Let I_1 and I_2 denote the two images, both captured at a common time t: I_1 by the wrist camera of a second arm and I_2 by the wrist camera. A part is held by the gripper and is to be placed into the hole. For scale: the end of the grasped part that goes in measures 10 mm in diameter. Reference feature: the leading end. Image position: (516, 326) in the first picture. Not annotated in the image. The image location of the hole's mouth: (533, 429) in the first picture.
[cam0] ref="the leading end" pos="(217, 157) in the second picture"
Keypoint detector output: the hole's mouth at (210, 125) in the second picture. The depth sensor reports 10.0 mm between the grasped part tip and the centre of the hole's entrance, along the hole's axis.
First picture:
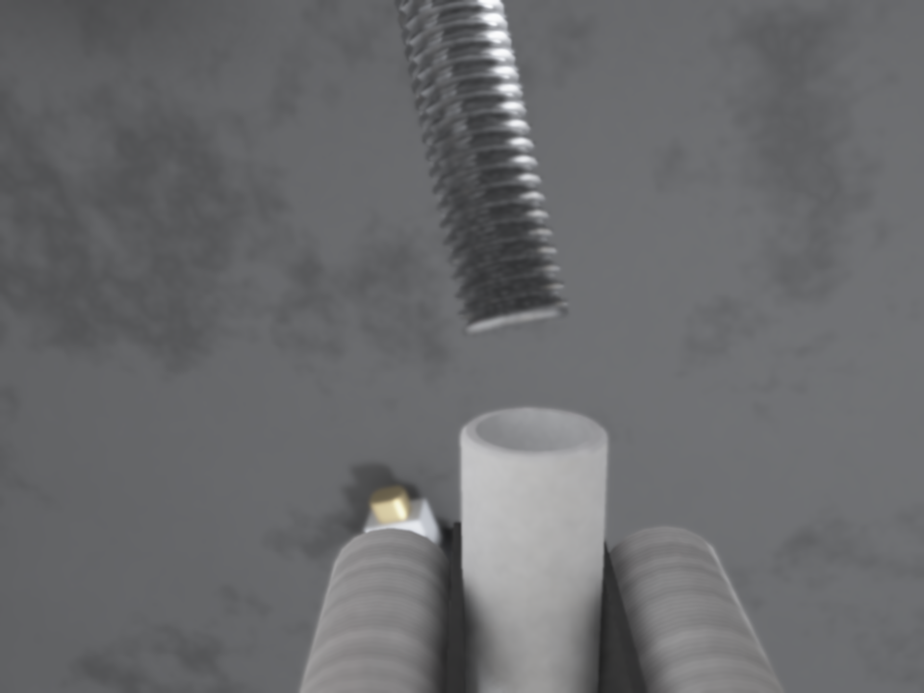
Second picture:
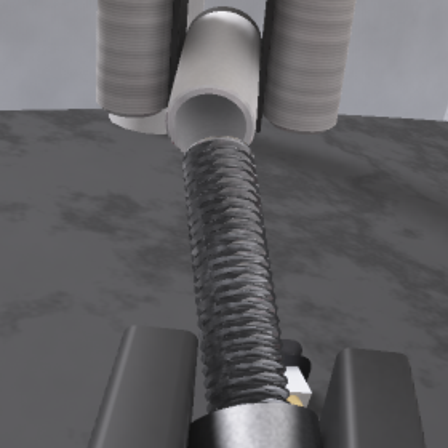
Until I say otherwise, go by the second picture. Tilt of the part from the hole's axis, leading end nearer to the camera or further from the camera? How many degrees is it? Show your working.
Leading end at (217, 157)
30 mm back along its center line: (242, 355)
If it were straight, that would be at (197, 304)
The difference has a component of 56.6 px further from the camera
At about 6.29 px/mm, that's 56.6 / 6.29 = 9.0 mm
Its tail end leans asin(9.0 / 30) = 17° that way, so its leading end points nearer to the camera
So: 17 degrees nearer
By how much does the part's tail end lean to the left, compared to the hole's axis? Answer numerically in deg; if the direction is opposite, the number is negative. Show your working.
Leading end at (217, 157)
30 mm back along its center line: (242, 355)
If it were straight, that would be at (197, 304)
The difference has a component of 54.6 px to the right
At about 8.78 px/mm, that's 54.6 / 8.78 = 6.2 mm
Its tail end leans asin(6.2 / 30) = 12° that way, so its leading end points to the left
So: -12
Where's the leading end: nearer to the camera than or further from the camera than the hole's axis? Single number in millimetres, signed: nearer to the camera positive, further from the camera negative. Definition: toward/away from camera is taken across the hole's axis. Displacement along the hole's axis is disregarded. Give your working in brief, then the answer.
The second picture: leading end at (217, 157), hole at (210, 125)
The first picture: leading end at (516, 326), hole at (533, 429)
Let g be the gap along the axis, d the offset away from the second picture's camera, and s the offset to the right in the second picture
s ≈ 1.7 mm
In the second picture it looks 4.1 mm out along the axis: 0.51 g + 0.86 d - 0.01 s = 4.1
In the first picture it looks 9.0 mm out along the axis: 0.94 g + 0.35 d - 0.01 s = 9.0
Solving: g = 10.0 mm, d = -1.2 mm
So: 1.2
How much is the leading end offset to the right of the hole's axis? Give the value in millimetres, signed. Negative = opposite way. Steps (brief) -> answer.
Leading end at (217, 157), hole at (210, 125)
Gap along the axis ≈ 10.0 mm
Pushed straight in, it lands at (222, 121)
Its miss has a component of 11.5 px to the right
Scale that way ≈ 6.82 px/mm
Offset = 11.5 / 6.82 = 1.7 mm
So: 1.7
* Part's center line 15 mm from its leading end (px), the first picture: (482, 162)
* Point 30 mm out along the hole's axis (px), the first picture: (538, 88)
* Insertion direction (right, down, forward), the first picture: [0.01, 0.97, 0.25]
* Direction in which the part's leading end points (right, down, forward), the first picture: [0.20, 0.98, -0.07]
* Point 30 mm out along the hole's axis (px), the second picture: (190, 252)
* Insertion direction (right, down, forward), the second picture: [0.08, -0.71, 0.70]
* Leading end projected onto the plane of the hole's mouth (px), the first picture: (515, 433)
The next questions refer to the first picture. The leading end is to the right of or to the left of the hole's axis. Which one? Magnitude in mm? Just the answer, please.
1.7 mm left
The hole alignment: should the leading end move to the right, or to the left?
Right
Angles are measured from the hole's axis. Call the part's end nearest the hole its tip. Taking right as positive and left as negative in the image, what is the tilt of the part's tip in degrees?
12°
